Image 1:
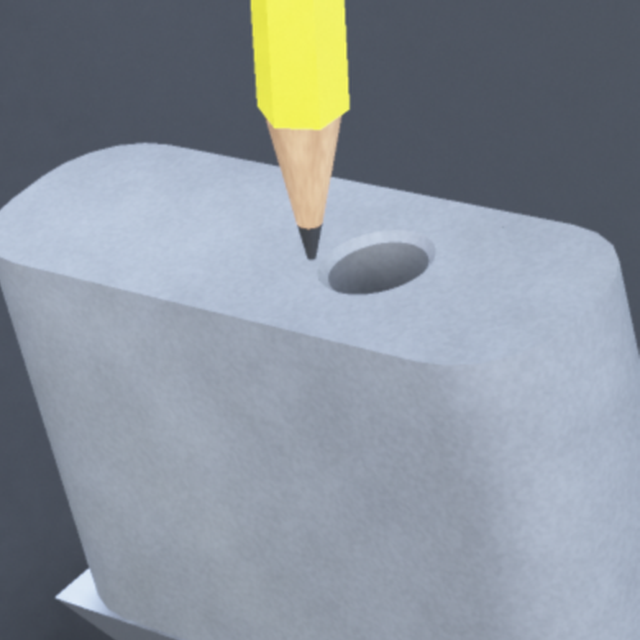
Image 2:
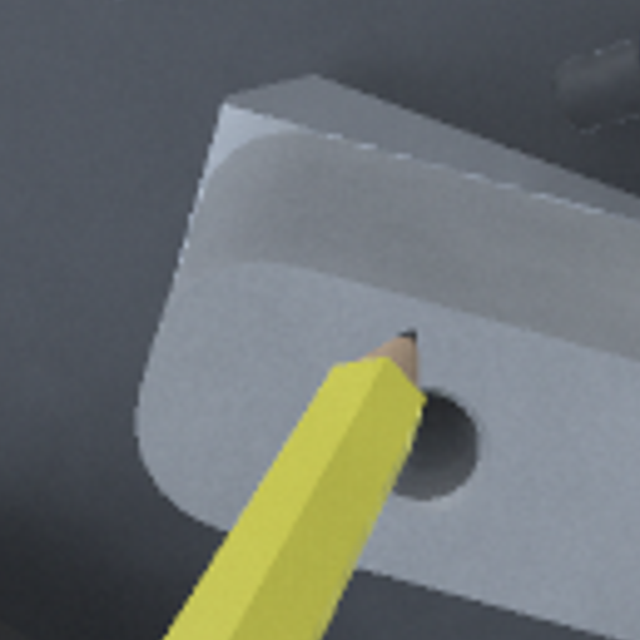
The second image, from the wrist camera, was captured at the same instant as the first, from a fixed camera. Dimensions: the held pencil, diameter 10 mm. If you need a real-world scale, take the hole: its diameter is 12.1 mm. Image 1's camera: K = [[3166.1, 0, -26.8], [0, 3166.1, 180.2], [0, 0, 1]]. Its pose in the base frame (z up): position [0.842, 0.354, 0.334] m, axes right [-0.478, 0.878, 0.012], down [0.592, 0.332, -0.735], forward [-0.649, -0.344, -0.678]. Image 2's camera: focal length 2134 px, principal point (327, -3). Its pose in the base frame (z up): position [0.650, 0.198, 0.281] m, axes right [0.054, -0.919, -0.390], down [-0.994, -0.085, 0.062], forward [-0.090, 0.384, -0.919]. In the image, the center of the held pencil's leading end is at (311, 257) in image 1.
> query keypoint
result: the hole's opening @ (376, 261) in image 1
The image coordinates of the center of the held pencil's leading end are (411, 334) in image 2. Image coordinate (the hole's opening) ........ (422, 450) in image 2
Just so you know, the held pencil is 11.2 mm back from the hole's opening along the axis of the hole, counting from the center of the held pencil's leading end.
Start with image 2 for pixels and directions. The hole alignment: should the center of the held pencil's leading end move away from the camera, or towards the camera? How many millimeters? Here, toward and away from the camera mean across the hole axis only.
Away, 17 mm
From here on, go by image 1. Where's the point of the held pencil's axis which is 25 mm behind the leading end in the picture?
(300, 66)
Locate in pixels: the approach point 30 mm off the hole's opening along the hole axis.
(320, 39)
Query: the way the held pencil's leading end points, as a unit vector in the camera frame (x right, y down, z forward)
[0.10, 0.84, 0.53]
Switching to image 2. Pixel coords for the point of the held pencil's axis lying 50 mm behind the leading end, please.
(294, 550)
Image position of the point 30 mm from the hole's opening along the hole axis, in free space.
(427, 577)
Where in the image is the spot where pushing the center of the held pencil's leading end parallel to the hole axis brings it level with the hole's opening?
(410, 298)
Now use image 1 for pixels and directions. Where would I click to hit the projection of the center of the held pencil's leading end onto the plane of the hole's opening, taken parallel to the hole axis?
(333, 340)
